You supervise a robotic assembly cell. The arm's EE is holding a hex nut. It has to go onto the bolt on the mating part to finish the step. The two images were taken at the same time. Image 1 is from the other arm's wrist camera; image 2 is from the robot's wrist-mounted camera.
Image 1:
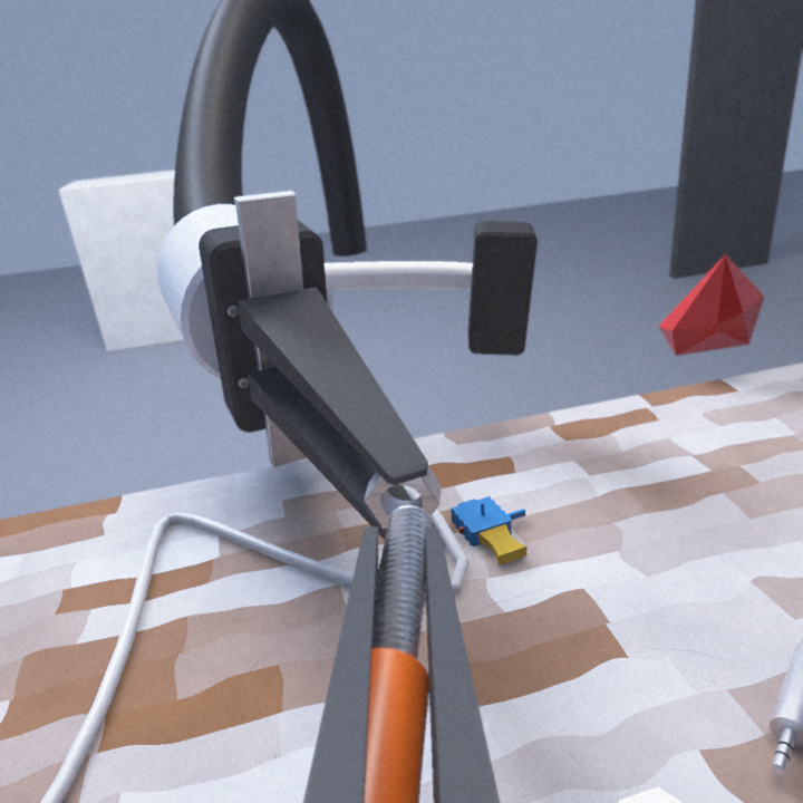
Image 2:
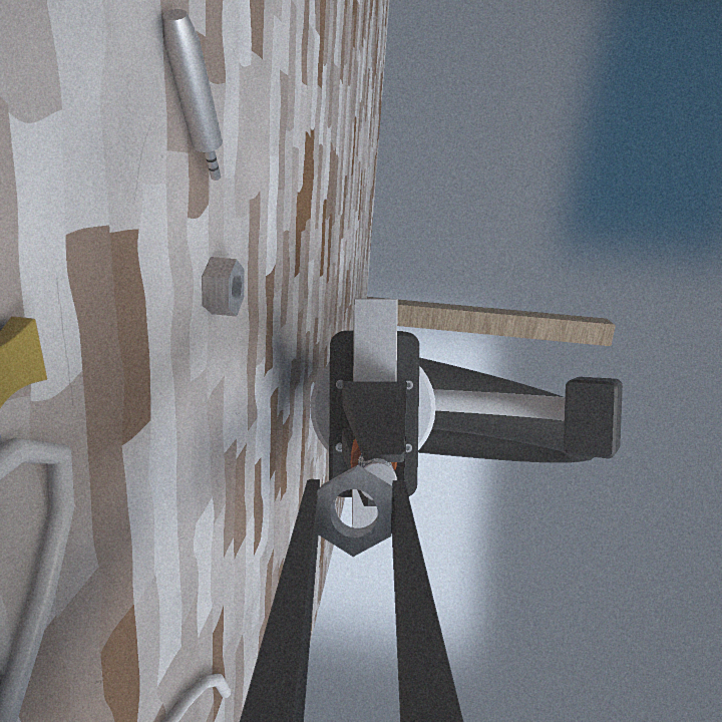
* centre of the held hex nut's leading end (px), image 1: (401, 503)
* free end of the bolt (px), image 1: (410, 522)
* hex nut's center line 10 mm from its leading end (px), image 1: (405, 484)
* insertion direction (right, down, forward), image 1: [-0.12, 0.50, -0.86]
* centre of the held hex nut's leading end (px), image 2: (357, 505)
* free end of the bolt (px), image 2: (377, 481)
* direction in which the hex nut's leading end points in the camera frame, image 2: [0.08, 0.04, 1.00]
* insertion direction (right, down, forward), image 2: [0.00, 0.05, 1.00]
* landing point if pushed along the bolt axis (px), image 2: (357, 495)
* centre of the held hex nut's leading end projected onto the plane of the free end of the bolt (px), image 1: (395, 538)

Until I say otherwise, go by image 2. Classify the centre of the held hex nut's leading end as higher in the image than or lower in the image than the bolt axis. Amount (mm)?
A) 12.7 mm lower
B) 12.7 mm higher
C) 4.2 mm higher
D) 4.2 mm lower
D

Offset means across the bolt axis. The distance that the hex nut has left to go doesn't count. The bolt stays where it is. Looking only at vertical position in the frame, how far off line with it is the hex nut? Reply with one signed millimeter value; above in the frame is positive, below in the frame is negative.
-4.2 mm

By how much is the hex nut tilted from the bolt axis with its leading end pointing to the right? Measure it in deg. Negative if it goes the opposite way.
4.9

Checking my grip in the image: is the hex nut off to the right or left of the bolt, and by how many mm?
Left, 6.1 mm

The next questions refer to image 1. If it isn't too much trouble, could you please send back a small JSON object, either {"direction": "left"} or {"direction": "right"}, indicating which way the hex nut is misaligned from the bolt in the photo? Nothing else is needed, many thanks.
{"direction": "left"}

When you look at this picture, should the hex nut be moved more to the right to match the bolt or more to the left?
right
